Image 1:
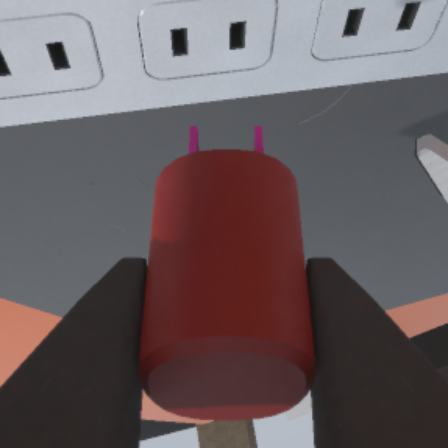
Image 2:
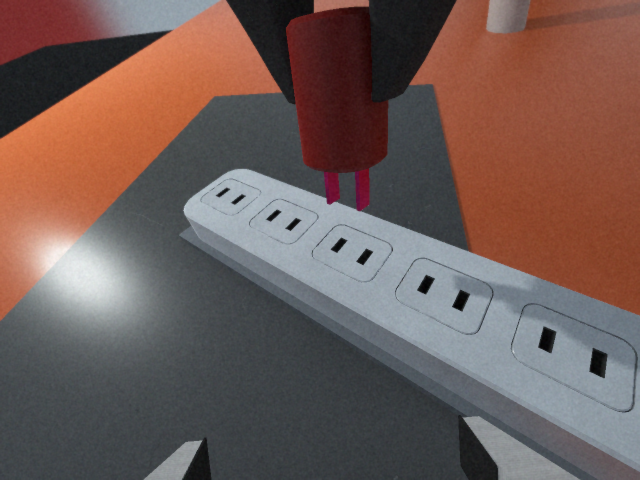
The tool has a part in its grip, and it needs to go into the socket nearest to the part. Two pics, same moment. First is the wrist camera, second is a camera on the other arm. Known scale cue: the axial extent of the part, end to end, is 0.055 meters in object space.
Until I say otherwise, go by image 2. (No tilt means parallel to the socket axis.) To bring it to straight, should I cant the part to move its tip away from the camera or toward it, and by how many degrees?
Tip away from the camera, 16°

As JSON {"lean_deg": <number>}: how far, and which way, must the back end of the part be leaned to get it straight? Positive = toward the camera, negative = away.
{"lean_deg": 16}
